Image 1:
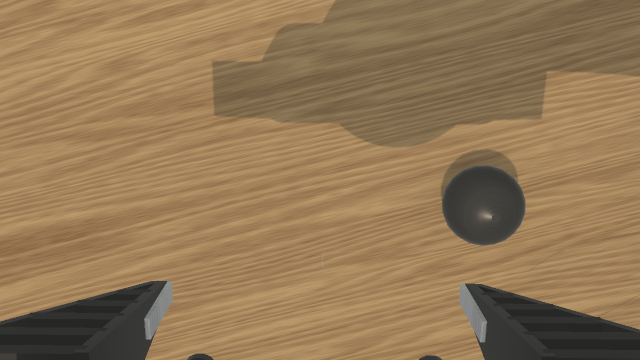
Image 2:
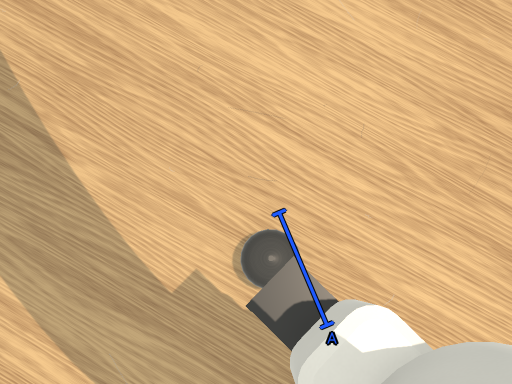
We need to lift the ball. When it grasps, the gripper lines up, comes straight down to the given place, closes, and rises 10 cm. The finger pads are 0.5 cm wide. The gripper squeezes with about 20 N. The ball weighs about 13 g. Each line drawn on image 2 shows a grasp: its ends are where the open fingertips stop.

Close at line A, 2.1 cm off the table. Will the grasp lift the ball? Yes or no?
No

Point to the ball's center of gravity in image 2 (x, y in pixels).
(270, 259)
